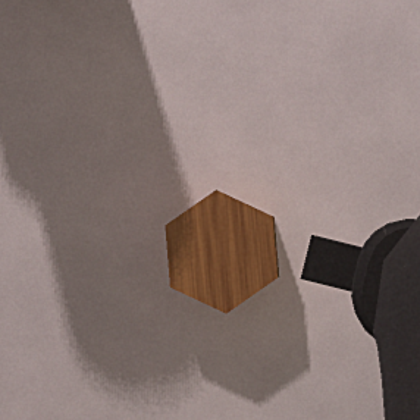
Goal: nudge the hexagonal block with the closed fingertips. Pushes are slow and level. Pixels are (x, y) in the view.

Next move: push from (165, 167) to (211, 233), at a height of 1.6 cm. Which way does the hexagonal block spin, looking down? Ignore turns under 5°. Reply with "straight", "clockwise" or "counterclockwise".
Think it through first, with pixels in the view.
In the view, it goes mostly down.
The center of mass is at (223, 251).
The push's line passes through the center of mass.
Pushing down, through the center of mass, slides it with almost no turn.
Answer: straight
